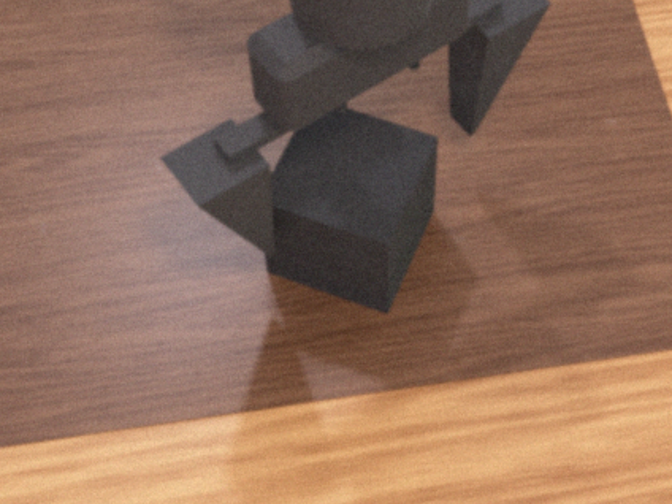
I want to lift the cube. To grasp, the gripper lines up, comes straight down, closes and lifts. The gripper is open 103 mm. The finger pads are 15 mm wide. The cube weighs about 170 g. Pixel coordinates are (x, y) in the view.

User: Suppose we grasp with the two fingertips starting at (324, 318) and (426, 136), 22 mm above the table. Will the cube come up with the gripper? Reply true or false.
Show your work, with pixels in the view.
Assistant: Way in: clear.
The fingers overlap it by 35 mm from their tips.
Width at the pads: 58 mm
Once gripped, the pads press on it head-on.
Weight: about 170 g
Center of mass: (350, 206), 13 mm horizontally from the middle of where it's gripped
The pads can hold that.
Answer: true
